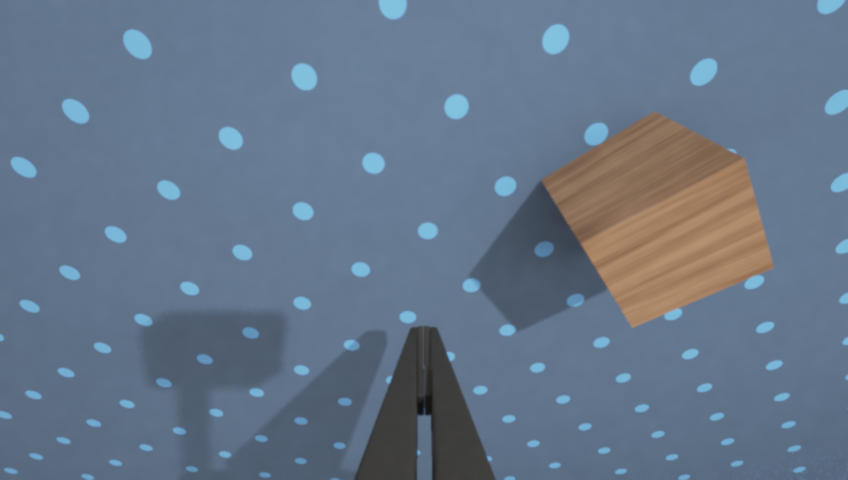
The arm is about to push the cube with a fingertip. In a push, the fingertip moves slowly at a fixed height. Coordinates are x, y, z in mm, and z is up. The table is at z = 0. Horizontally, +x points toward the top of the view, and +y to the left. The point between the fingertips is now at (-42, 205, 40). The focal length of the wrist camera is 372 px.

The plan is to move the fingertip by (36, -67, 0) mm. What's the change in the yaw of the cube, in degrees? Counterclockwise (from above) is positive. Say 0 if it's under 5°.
0

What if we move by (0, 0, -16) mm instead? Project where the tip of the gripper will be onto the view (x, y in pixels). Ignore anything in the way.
(423, 306)

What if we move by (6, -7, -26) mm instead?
(438, 282)

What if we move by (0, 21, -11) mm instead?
(374, 315)

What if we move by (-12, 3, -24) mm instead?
(417, 314)

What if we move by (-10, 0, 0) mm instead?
(423, 351)
